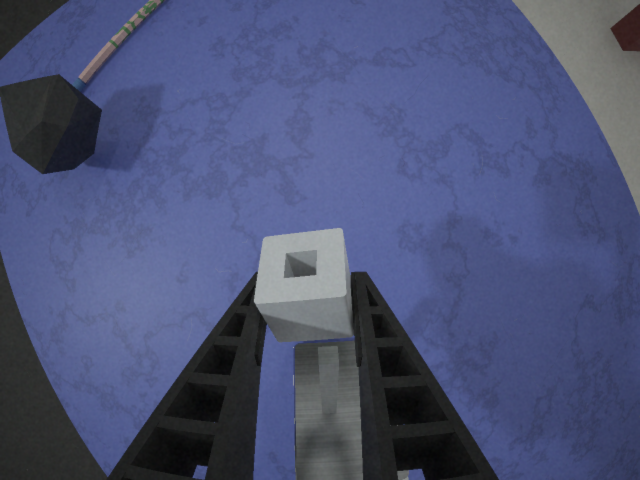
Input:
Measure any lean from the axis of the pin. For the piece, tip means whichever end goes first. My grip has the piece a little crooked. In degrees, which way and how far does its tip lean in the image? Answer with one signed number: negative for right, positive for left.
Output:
-8°

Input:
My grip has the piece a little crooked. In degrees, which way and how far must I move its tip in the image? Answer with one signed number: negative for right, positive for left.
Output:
8°

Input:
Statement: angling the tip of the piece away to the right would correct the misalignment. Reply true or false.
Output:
false

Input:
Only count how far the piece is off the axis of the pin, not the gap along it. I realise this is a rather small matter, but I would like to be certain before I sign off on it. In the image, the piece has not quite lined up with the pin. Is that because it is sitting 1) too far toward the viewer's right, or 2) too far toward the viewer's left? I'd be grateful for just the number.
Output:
2

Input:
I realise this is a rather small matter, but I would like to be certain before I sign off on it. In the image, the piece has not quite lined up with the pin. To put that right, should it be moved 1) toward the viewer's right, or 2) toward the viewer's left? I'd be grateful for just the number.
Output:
1

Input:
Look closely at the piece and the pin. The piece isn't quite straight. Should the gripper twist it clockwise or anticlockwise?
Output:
anticlockwise

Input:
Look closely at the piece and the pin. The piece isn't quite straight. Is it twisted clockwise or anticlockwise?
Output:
clockwise

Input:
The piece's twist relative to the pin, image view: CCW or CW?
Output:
CW

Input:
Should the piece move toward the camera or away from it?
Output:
toward

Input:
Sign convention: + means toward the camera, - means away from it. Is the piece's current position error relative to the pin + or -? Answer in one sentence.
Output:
The error is -.

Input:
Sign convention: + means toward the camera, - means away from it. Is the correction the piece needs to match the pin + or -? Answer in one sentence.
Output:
The correction is +.
